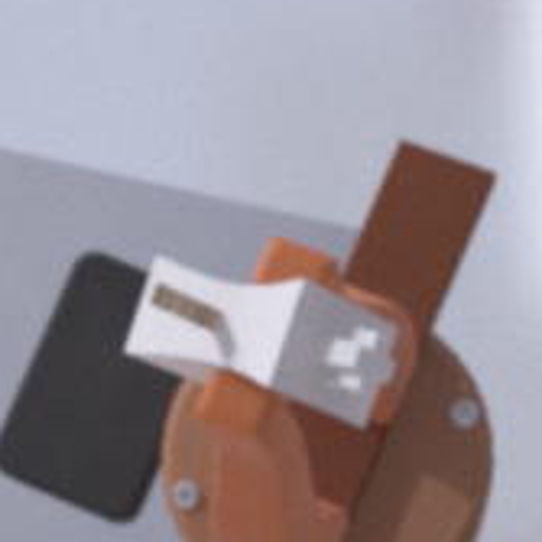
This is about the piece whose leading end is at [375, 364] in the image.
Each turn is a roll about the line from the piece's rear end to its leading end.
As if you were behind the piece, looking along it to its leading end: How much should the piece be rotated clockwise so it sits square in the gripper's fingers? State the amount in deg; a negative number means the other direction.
-6

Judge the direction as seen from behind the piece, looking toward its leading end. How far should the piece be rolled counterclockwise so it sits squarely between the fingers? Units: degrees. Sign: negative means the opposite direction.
6
